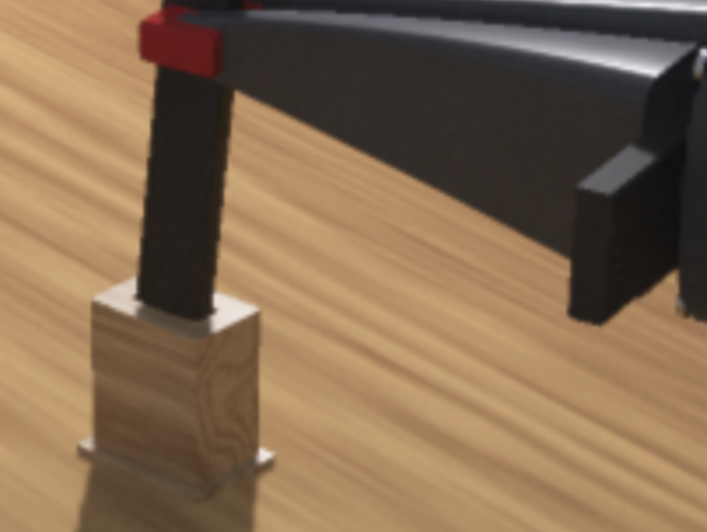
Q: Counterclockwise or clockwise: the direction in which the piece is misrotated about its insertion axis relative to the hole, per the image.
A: counterclockwise
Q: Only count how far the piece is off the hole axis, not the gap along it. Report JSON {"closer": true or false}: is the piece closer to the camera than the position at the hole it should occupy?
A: {"closer": true}
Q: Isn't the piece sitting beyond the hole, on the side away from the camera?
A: No
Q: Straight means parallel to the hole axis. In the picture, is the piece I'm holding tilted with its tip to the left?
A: Yes
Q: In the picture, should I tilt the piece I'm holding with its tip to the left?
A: No
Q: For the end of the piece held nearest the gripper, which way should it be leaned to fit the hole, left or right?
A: left
